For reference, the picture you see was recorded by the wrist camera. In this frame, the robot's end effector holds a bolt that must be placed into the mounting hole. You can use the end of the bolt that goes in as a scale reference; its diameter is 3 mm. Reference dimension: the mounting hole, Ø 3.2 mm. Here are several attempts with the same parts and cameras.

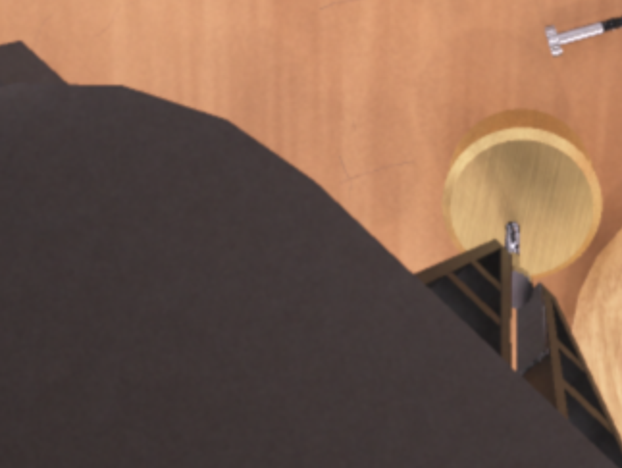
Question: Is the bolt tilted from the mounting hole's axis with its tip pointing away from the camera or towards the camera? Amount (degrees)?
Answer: 0 degrees
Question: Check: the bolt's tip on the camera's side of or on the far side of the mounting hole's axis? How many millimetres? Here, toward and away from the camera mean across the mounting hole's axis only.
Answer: 0.0 mm
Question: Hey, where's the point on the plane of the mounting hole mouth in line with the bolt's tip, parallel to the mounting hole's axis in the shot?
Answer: (512, 228)

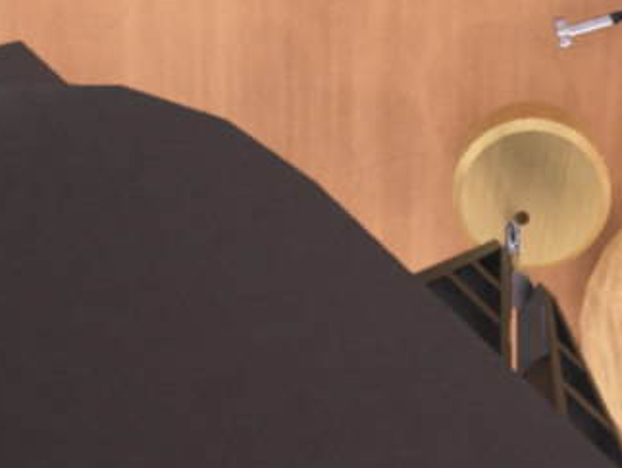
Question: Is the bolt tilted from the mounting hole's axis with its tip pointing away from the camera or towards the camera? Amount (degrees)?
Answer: 0 degrees
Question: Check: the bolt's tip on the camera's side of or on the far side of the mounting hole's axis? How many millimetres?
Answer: far side, 1.4 mm
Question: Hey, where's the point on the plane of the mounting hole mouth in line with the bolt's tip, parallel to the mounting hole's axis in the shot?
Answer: (512, 225)

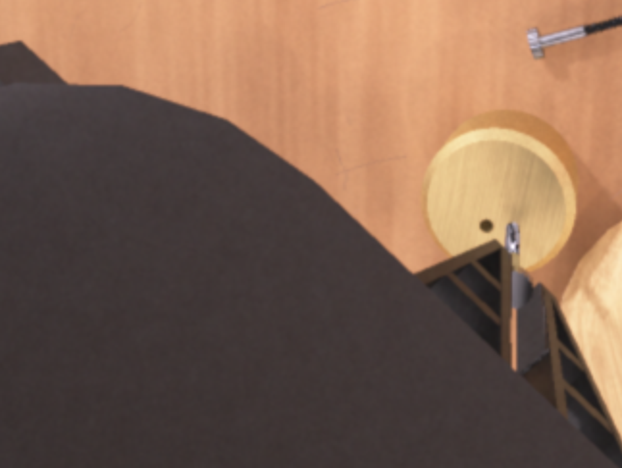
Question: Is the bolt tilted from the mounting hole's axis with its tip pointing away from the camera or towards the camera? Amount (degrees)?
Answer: away, 3 degrees
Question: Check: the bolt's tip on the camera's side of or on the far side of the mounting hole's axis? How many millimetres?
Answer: camera's side, 2.8 mm
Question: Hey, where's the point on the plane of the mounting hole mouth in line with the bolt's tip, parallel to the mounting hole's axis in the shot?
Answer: (514, 223)

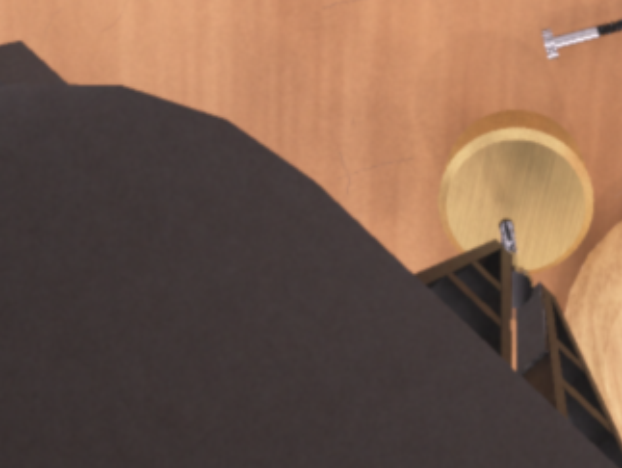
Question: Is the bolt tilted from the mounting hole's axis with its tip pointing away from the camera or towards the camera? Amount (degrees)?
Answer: 0 degrees
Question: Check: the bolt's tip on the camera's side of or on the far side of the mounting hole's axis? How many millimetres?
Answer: camera's side, 1.4 mm
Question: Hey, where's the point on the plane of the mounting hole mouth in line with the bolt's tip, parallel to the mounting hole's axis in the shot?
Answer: (507, 219)

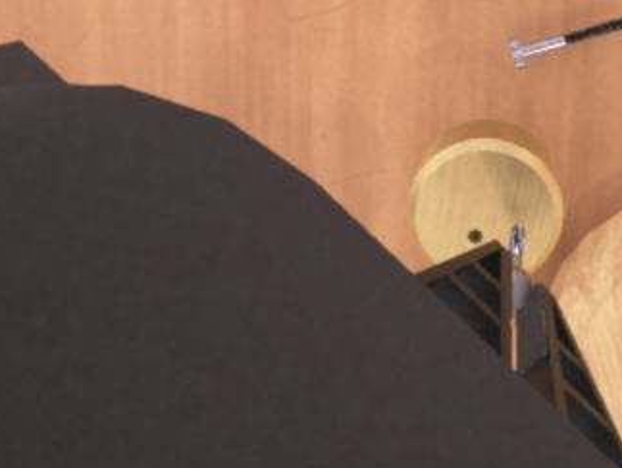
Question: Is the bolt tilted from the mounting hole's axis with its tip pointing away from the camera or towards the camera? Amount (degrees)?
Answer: away, 1 degree
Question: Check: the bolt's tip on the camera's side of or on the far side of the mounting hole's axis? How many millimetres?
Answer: camera's side, 3.1 mm
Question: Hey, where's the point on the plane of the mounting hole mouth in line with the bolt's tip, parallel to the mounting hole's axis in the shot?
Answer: (517, 224)

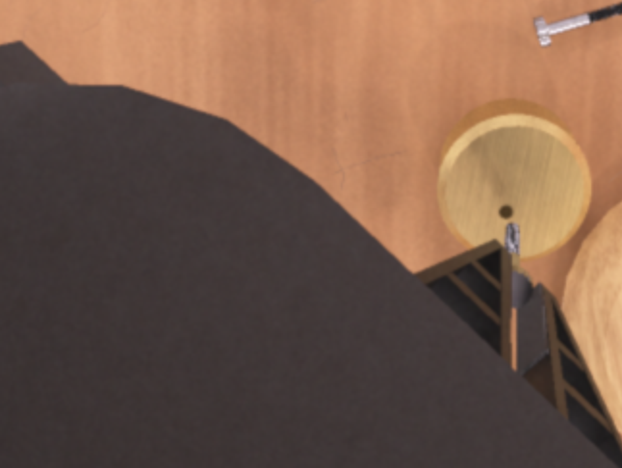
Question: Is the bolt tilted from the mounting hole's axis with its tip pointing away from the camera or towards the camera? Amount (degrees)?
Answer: 0 degrees
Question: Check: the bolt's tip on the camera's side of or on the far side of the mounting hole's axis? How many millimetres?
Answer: far side, 1.6 mm
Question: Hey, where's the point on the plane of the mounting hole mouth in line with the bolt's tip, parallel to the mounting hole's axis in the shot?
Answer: (510, 218)

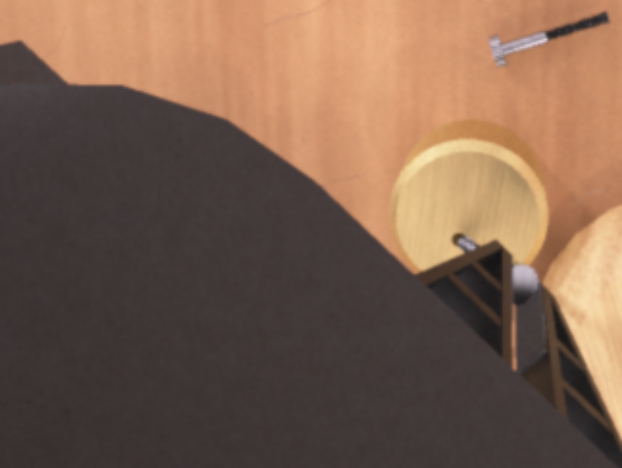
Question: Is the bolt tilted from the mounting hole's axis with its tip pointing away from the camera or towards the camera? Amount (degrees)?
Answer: away, 11 degrees
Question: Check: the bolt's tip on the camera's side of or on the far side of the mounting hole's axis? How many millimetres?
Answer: camera's side, 0.6 mm
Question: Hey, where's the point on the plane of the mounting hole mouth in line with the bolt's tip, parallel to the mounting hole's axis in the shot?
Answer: (465, 238)

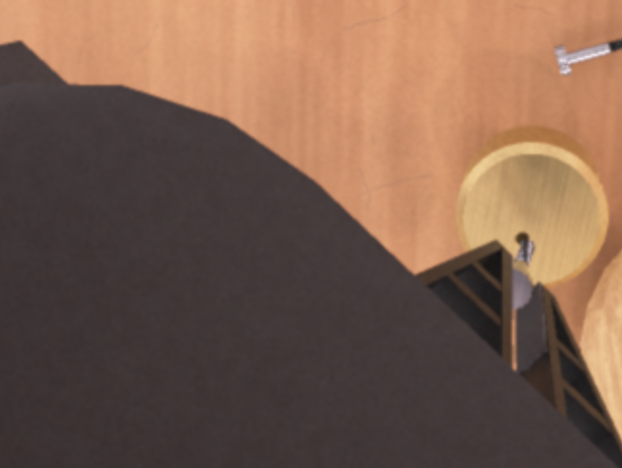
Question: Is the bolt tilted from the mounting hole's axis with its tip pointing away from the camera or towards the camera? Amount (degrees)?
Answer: away, 7 degrees
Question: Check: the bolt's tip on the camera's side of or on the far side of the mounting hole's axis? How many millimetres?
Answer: camera's side, 1.2 mm
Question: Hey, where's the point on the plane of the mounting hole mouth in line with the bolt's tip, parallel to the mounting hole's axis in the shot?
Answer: (528, 233)
